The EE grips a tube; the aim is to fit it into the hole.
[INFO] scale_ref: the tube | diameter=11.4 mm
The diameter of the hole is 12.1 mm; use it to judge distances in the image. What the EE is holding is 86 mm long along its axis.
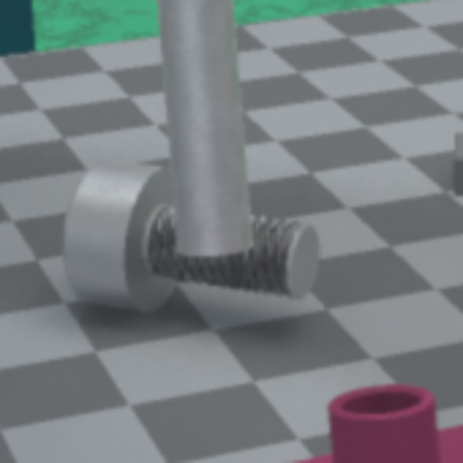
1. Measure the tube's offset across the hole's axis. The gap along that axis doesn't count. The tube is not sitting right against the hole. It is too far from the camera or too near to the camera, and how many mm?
Too far from the camera, by 3.8 mm.
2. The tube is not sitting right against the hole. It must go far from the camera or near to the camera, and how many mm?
Near to the camera, by 3.8 mm.
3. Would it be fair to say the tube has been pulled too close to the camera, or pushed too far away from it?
pushed
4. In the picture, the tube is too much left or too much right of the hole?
Too much left
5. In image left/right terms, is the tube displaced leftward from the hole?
Yes
